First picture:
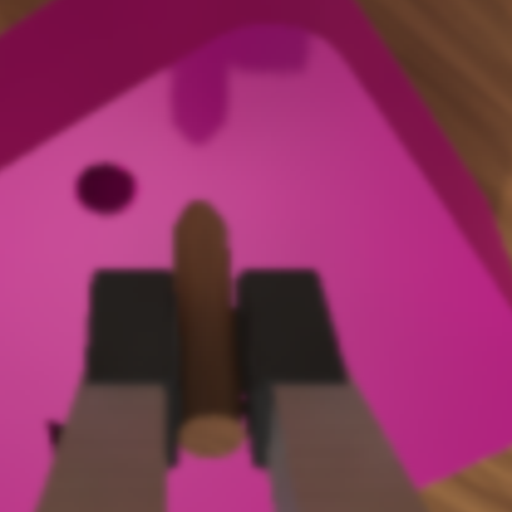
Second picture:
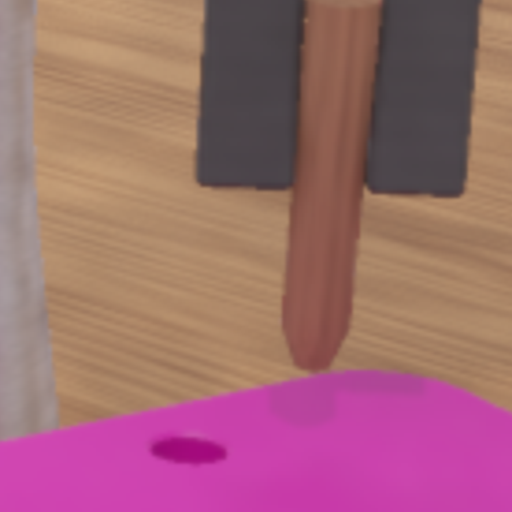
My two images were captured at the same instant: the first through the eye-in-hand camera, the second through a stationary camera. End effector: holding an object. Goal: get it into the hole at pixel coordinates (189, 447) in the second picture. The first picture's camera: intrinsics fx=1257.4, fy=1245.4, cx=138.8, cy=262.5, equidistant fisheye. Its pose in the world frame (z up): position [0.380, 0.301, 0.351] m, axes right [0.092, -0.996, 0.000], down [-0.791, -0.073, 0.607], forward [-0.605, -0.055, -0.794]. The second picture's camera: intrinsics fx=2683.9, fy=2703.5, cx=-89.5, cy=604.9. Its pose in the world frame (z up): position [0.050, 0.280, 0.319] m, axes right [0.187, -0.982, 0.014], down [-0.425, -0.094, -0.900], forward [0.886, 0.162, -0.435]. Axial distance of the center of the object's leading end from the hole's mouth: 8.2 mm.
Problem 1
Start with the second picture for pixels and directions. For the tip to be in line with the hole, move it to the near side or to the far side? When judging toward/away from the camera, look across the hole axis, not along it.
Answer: Near side

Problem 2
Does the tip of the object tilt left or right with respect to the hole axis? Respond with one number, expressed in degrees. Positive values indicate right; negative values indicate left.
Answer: 0

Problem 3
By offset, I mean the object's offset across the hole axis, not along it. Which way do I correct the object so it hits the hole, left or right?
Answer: left

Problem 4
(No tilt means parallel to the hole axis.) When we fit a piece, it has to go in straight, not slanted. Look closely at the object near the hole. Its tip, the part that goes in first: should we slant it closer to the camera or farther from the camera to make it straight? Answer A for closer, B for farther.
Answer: A

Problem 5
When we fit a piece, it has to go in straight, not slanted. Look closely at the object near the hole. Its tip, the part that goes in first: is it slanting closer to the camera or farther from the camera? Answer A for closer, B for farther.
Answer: B
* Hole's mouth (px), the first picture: x=106, y=189
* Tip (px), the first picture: x=199, y=210
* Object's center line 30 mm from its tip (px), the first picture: x=209, y=395
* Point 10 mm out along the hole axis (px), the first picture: x=104, y=236
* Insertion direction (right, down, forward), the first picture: [0.00, -0.61, 0.79]
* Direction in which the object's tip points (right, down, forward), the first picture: [0.00, -0.66, 0.75]
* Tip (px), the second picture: x=312, y=363
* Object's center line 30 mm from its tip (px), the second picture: x=339, y=57
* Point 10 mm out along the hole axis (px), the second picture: x=195, y=349
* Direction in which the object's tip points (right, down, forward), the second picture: [-0.01, 0.87, 0.49]
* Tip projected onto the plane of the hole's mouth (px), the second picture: x=305, y=443
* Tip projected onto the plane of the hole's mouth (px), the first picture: x=196, y=173

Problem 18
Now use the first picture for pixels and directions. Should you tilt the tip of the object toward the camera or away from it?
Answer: away

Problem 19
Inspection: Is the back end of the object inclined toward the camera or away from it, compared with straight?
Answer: The back end is inclined 4° away from the camera.
